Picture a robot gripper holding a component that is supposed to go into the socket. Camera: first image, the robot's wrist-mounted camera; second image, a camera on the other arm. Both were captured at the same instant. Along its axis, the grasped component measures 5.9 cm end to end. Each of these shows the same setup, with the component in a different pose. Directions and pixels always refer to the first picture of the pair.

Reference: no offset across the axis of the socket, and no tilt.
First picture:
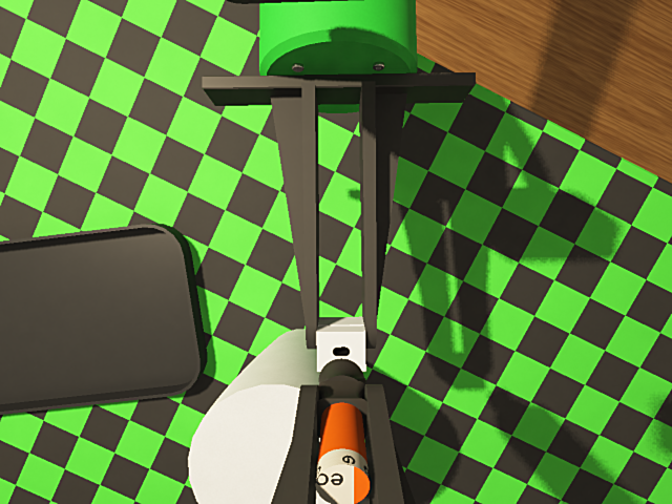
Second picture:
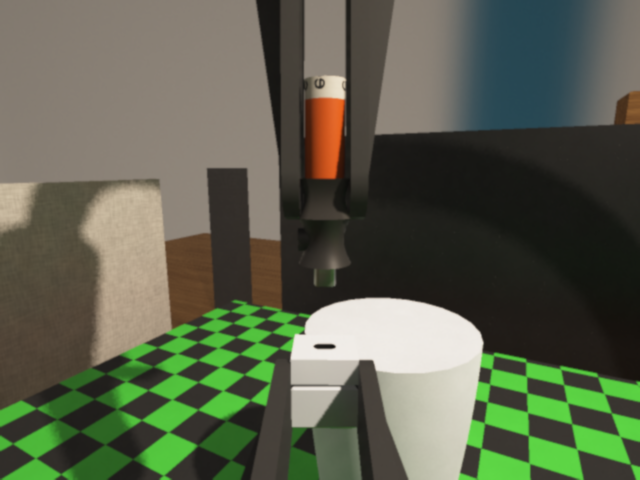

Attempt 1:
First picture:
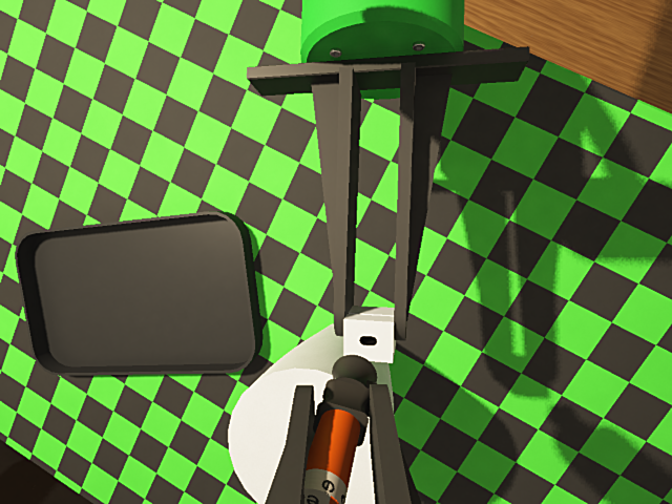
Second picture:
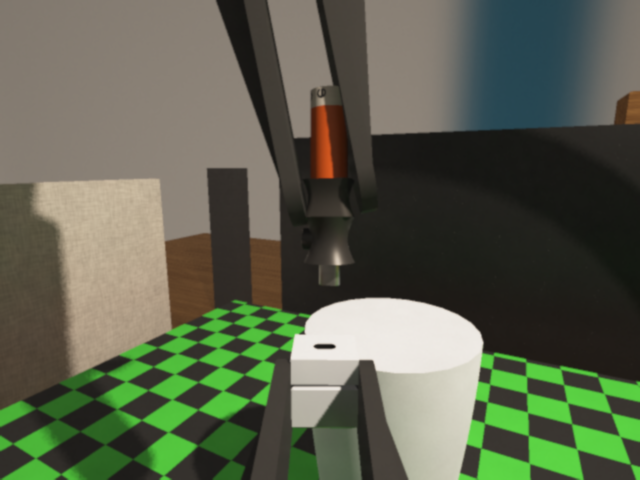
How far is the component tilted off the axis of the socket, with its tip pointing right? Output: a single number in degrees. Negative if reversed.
-3

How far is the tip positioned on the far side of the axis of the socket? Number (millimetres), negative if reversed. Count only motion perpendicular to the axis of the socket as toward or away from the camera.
2.2

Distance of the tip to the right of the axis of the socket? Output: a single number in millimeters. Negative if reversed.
-0.7

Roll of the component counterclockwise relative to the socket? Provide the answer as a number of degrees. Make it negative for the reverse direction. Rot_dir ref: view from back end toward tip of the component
-12
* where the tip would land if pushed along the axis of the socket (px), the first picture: (364, 345)
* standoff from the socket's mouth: 19.7 mm
